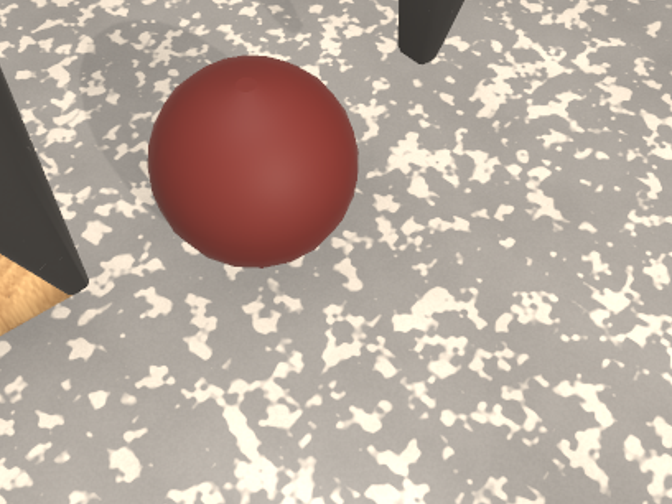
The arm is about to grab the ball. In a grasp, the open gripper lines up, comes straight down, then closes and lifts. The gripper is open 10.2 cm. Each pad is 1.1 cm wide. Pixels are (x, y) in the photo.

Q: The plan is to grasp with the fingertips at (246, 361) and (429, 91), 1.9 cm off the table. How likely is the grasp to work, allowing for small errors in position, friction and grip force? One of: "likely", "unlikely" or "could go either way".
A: unlikely
